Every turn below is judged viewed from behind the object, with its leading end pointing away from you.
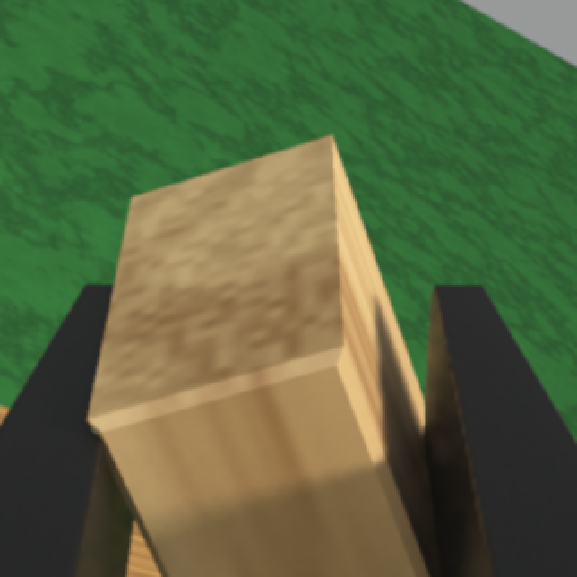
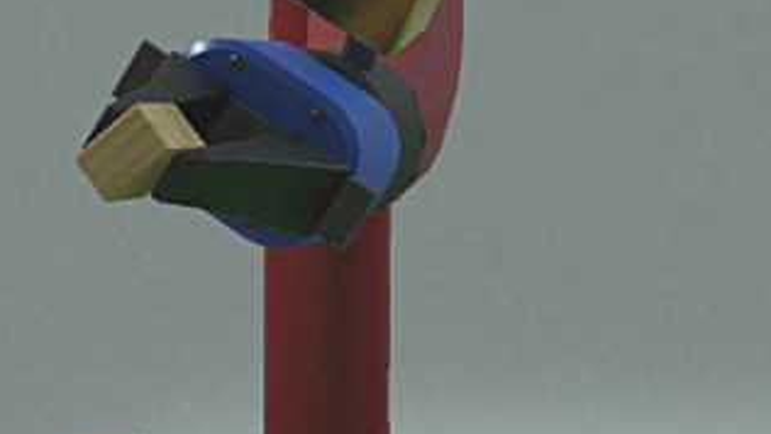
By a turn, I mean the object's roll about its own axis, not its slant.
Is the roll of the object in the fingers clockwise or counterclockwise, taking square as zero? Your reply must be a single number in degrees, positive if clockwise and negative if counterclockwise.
-19

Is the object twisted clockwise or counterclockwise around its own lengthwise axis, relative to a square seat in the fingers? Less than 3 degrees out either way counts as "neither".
counterclockwise

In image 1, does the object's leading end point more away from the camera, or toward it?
away
